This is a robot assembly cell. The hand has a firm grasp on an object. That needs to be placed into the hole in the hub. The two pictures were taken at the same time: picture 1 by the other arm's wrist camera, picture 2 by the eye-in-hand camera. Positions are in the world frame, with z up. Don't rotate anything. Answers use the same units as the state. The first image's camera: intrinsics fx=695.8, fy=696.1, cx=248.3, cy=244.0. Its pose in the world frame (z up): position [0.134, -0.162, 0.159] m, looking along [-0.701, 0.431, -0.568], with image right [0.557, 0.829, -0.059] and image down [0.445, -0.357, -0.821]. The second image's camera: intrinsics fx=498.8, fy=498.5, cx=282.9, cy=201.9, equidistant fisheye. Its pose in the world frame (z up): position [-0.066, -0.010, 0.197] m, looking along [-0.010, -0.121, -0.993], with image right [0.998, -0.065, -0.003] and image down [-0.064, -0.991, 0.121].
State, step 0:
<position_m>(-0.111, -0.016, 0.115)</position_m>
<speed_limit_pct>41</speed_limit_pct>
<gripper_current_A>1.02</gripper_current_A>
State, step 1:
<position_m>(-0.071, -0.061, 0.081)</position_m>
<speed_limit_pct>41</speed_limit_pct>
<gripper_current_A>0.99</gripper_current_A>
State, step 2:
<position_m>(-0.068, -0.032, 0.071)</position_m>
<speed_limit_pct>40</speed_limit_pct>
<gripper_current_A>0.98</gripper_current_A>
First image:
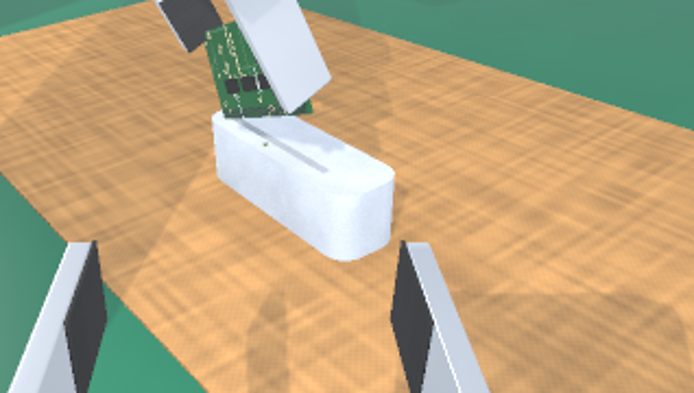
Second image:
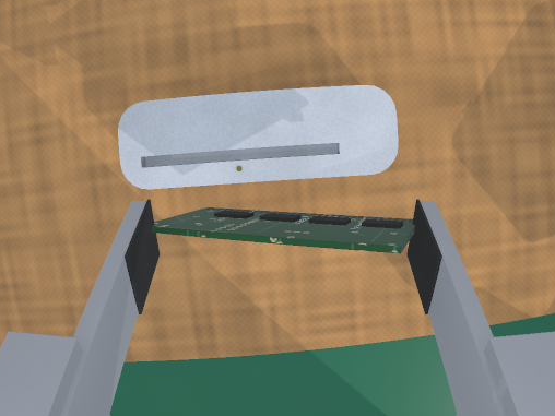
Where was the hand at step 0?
(-0.111, -0.016, 0.115)
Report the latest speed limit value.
40%
